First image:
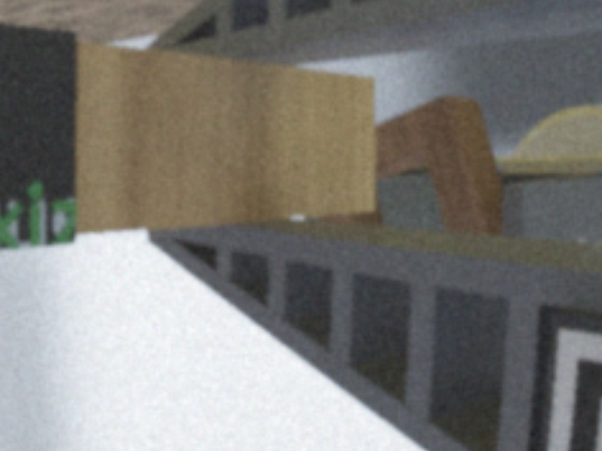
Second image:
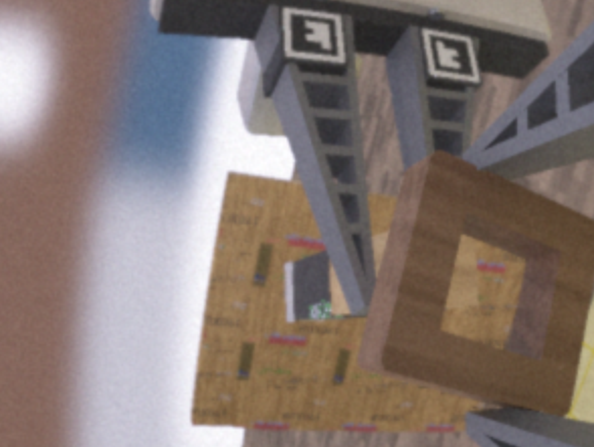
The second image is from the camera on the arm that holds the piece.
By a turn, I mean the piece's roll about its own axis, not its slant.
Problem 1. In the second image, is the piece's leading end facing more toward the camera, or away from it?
away

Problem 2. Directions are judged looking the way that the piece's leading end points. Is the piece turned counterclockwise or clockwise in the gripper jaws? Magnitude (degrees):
clockwise, 17°
